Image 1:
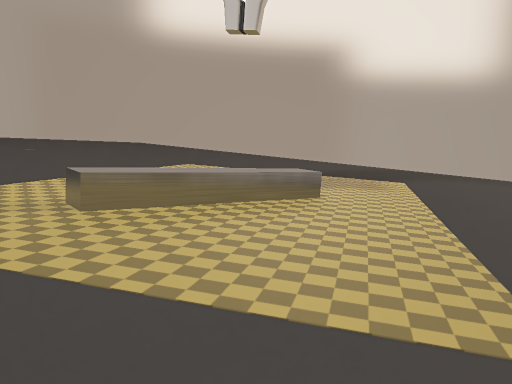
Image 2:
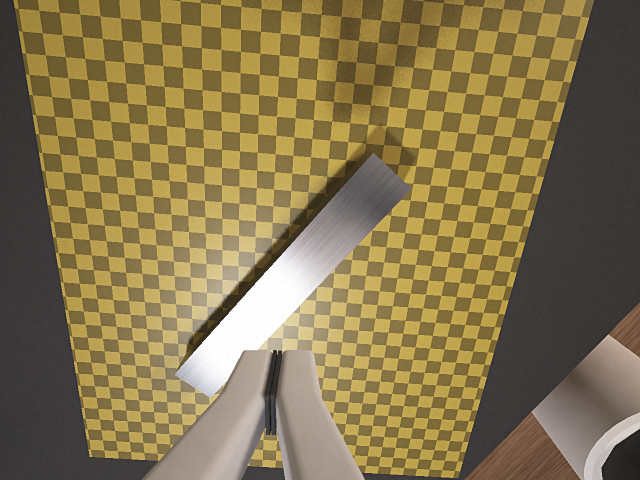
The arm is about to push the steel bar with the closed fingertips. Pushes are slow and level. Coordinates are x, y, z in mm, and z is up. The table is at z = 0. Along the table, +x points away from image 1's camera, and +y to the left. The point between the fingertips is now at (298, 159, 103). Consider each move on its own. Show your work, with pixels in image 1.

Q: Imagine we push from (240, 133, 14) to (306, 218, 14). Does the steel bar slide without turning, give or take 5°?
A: Center of mass: (214, 184)
Path: (277, 189) to (145, 168)
Looking along the push, its line passes 10 mm left of the center of mass.
Pushing on the left turns it clockwise.
Answer: No.

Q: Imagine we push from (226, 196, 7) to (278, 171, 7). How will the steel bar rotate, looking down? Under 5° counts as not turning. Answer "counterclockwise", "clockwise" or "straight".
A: Center of mass: (214, 184)
Path: (147, 199) to (211, 189)
The line of the push goes through the center of mass.
The fingertip meets that side 65° from head-on, so it slides along it, and the force ends up left of the center of mass.
That turns it clockwise.
Answer: clockwise

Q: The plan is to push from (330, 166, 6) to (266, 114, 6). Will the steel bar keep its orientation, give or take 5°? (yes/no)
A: Center of mass: (214, 184)
Path: (226, 181) to (307, 199)
Looking along the push, its line passes 34 mm left of the center of mass.
Pushing on the left turns it clockwise.
Answer: no

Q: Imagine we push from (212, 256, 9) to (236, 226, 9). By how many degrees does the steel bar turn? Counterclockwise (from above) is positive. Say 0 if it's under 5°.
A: Center of mass: (214, 184)
Path: (4, 189) to (93, 187)
The line of the push goes through the center of mass.
That leaves almost no lever to turn it.
Answer: 0
